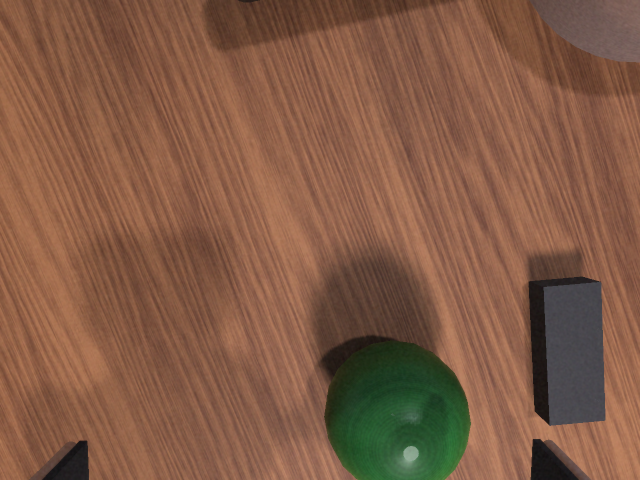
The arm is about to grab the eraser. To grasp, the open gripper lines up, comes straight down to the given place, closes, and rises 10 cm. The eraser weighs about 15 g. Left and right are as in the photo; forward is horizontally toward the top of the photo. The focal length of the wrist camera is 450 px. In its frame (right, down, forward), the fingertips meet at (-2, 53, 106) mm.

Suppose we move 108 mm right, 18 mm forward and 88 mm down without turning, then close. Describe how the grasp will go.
It's held firmly, and lifts cleanly.

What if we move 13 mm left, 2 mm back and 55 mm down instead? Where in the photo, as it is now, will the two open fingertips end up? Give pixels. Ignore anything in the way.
(129, 379) and (420, 378)

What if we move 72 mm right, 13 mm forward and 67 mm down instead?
(364, 328) and (633, 328)
